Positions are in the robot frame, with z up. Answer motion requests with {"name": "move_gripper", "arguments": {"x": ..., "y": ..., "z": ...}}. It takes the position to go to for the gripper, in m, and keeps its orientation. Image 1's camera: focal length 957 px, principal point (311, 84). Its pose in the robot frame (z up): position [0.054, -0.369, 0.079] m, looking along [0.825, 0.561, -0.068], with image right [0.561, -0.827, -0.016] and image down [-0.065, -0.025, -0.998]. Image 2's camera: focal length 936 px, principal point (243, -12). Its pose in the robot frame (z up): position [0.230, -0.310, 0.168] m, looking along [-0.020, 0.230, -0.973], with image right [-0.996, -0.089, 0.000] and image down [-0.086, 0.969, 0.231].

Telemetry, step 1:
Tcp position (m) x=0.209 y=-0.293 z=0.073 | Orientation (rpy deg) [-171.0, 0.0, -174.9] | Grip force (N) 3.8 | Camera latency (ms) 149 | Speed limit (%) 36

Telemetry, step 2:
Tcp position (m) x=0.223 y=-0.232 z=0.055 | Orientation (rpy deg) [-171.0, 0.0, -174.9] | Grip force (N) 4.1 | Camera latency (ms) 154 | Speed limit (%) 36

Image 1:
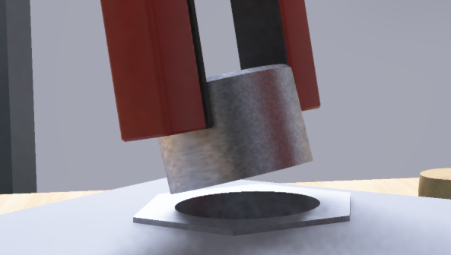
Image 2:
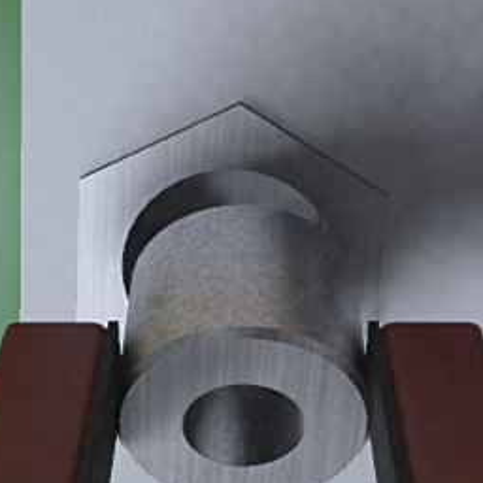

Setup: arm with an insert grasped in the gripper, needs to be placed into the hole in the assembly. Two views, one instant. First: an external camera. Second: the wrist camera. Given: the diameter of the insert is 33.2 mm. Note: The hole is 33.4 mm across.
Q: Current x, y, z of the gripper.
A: x=0.223 y=-0.232 z=0.055
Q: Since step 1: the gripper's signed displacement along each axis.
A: x=0.014 y=0.061 z=-0.018
